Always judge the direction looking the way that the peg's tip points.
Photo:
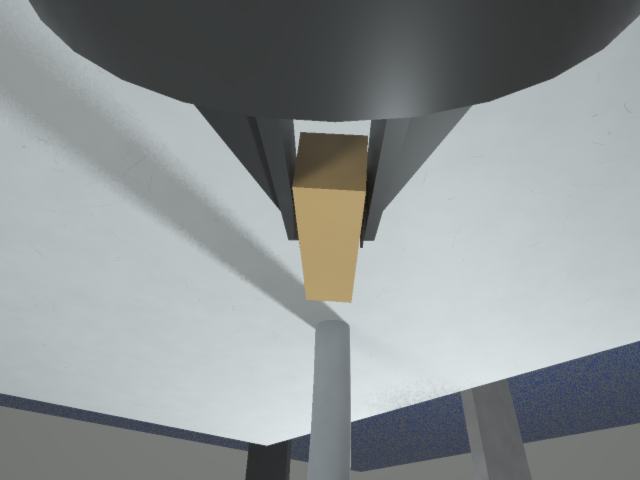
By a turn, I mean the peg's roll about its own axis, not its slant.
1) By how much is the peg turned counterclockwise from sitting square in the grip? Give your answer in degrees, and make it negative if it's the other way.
-4
